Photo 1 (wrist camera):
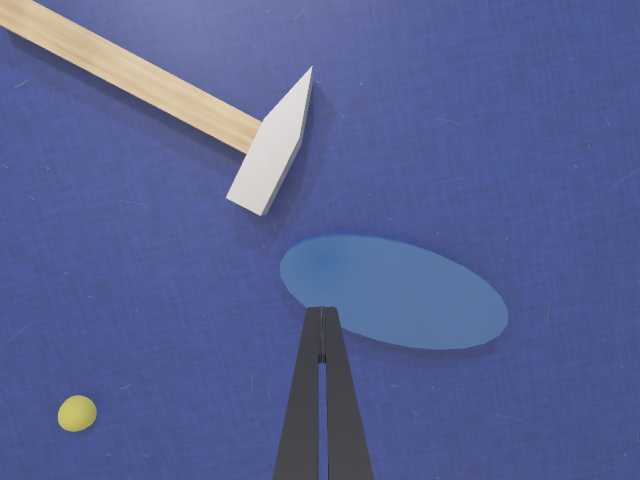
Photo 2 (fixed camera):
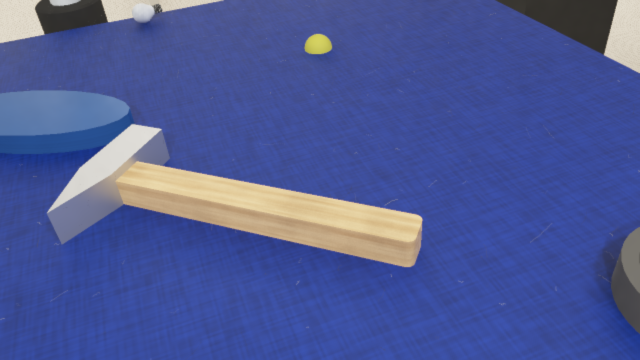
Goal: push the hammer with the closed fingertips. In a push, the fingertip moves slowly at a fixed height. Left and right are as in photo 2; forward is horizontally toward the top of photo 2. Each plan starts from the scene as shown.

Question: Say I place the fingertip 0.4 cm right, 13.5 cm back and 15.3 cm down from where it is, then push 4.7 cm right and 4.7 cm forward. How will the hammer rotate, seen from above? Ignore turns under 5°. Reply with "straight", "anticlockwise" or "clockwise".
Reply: anticlockwise

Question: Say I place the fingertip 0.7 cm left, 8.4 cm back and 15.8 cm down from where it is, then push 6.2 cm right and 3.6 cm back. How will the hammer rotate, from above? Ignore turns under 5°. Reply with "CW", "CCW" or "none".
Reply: CCW

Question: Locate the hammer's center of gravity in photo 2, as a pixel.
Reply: (132, 176)

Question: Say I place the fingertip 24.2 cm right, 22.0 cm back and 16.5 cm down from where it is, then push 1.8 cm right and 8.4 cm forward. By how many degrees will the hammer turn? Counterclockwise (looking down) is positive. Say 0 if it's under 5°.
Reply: 13

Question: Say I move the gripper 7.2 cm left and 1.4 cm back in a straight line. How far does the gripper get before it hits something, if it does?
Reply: All the way

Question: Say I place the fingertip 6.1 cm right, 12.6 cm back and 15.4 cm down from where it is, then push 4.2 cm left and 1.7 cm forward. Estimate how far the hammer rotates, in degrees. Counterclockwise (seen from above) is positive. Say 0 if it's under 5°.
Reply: -24
